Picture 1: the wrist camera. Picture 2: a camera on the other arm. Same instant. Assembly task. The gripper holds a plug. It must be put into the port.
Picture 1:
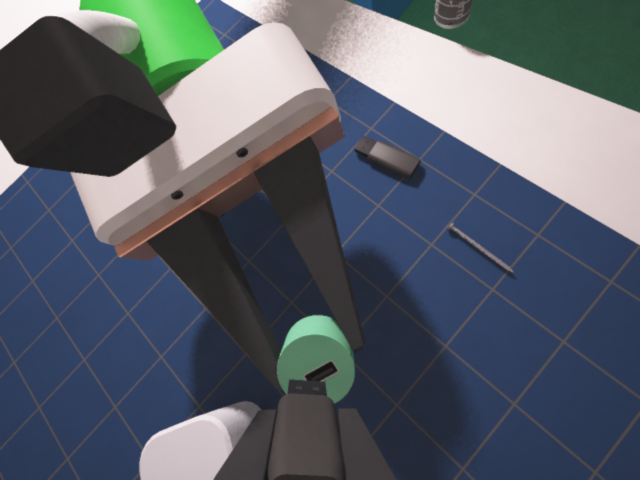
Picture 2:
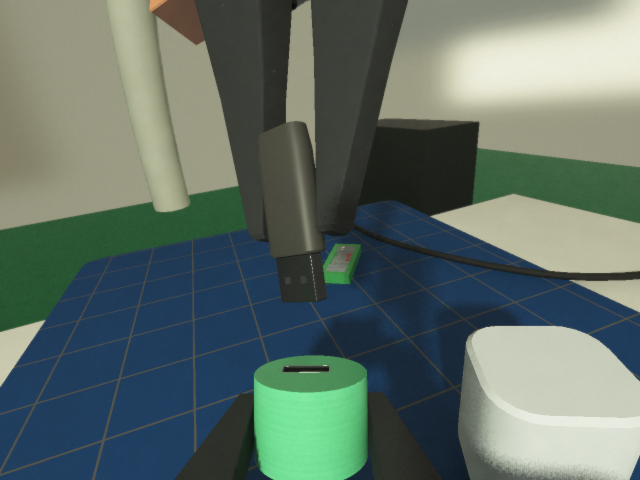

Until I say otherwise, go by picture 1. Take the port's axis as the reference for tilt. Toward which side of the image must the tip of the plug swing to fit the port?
Right

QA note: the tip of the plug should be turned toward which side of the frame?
Right

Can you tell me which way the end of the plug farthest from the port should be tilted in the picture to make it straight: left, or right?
Left

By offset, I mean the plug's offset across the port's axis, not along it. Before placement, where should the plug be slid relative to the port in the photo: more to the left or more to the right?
It should be slid more to the right.

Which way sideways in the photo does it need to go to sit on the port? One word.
right

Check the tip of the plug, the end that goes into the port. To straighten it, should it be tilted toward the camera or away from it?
Toward the camera

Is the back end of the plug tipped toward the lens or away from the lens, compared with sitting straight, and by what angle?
Toward the lens, 6°

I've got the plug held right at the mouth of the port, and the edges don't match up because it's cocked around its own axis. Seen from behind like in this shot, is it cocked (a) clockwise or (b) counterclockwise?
a

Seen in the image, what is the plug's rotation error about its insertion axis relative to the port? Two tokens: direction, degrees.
clockwise 36

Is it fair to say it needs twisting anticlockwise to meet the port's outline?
Yes

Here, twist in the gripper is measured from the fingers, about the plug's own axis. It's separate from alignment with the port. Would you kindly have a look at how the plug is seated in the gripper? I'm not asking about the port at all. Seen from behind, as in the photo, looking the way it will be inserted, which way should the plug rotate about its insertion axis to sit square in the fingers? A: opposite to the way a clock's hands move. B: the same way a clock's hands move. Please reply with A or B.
A

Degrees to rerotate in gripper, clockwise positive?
-6°

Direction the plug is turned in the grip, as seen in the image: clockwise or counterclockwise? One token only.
clockwise

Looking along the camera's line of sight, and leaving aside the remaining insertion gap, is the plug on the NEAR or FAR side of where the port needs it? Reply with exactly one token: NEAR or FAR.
NEAR
